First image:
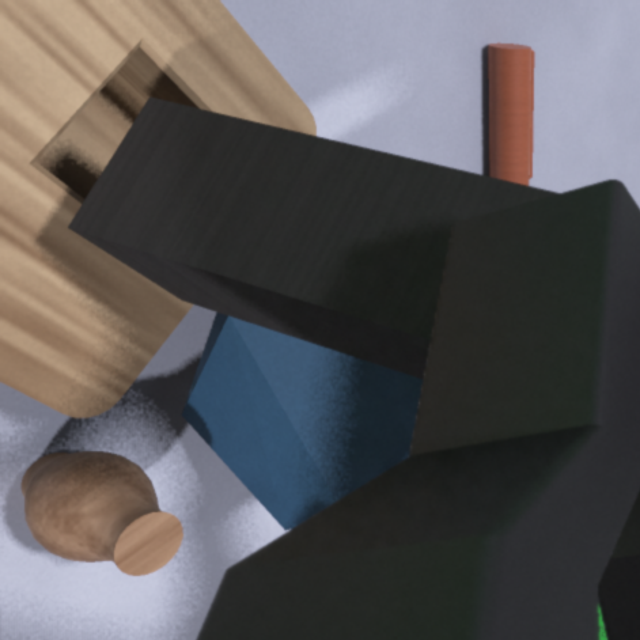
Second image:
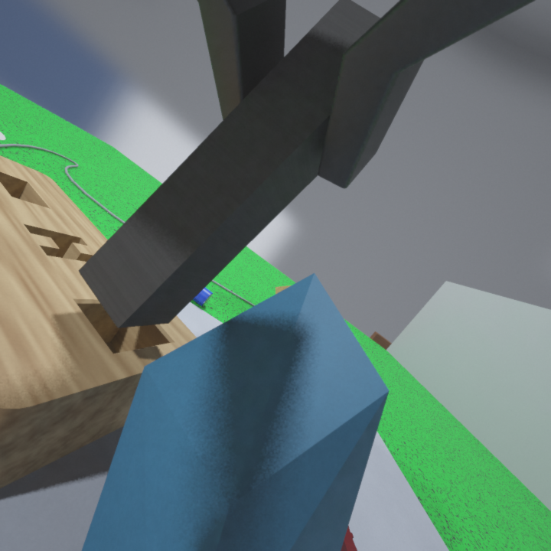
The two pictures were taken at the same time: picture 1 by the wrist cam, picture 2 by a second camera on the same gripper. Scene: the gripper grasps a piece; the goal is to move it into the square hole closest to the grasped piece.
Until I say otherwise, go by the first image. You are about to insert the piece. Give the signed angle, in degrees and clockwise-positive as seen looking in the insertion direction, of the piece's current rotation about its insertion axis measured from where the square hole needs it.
-5°
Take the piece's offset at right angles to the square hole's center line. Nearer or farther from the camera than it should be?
nearer
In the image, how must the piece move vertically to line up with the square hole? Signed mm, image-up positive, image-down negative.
+6.1 mm
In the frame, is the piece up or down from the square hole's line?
It's down from the line in the frame.
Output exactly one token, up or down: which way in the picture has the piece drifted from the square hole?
down
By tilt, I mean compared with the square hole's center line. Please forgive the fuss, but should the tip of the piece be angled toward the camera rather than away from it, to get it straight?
No
